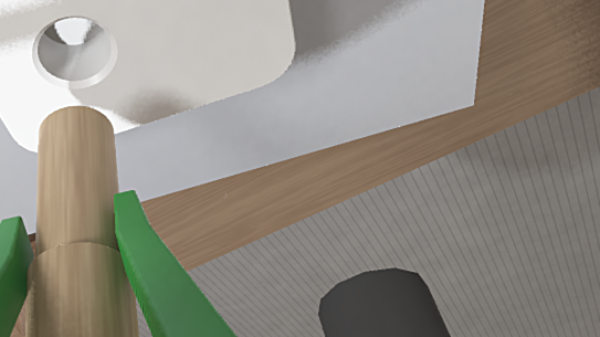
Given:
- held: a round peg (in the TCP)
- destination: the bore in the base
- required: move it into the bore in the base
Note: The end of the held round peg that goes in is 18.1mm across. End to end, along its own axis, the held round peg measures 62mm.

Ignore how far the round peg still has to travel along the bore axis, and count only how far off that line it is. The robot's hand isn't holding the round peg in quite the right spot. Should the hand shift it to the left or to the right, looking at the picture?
It should shift it to the right.
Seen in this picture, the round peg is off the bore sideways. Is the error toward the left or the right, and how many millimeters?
Toward the left, 1.0 mm
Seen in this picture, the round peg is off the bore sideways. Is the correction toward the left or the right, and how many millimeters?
Toward the right, 1.0 mm
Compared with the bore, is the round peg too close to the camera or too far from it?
Too far
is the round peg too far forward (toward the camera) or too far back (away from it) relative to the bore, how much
too far back, 5.0 mm
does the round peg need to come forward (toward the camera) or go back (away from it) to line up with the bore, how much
forward, 5.0 mm
